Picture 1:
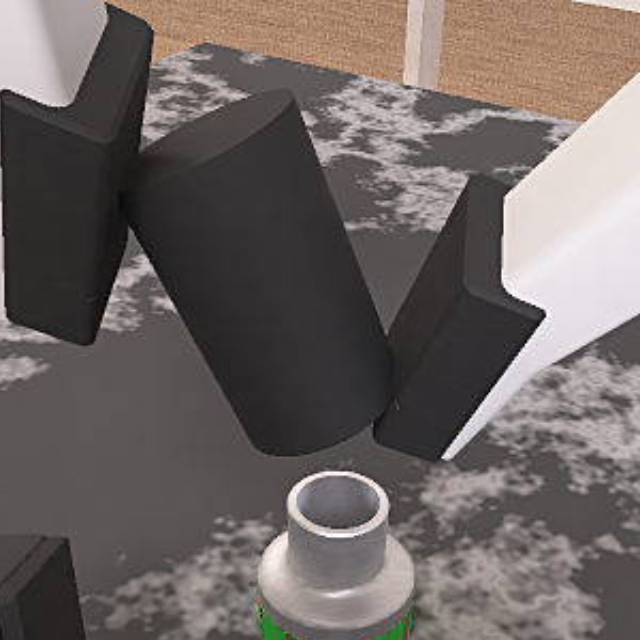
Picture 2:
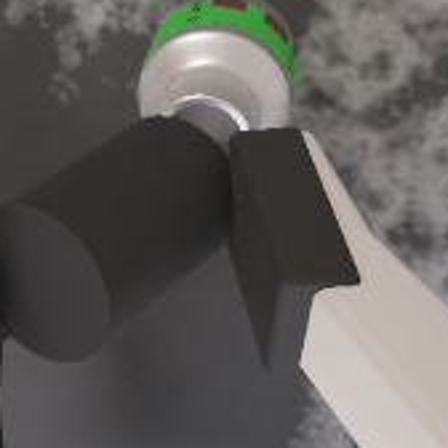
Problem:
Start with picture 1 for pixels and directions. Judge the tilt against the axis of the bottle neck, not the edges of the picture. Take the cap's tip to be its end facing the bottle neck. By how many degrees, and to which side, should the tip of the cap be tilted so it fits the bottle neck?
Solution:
23° to the left
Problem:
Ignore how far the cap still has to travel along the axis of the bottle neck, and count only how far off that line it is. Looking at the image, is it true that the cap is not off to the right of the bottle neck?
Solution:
Yes
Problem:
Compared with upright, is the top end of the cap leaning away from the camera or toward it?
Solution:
away
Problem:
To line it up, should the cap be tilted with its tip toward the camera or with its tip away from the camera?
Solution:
Tilt it 3° with its tip away from the camera.
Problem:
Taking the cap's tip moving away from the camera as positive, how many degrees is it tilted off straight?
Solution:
-3°
